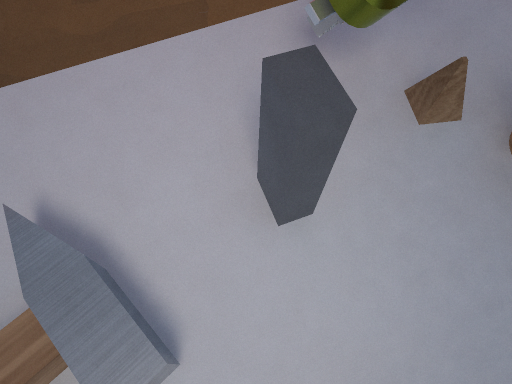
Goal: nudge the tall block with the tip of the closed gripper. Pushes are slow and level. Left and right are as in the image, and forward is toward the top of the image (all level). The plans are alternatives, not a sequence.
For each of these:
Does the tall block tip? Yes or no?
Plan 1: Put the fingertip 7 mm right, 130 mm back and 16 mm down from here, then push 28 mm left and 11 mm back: No
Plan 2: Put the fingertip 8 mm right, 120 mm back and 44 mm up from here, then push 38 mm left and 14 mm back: Yes
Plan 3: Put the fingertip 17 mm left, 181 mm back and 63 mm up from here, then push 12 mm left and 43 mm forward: Yes
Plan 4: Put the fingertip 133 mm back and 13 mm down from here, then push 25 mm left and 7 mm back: No
